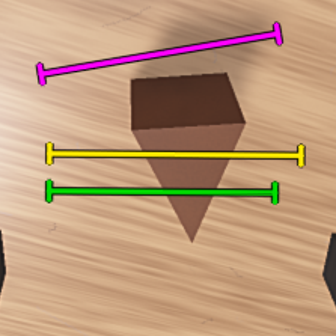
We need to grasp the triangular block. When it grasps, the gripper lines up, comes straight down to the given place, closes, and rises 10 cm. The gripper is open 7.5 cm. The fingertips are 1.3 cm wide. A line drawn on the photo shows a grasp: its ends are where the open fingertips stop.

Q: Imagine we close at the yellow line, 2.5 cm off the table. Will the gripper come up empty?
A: No
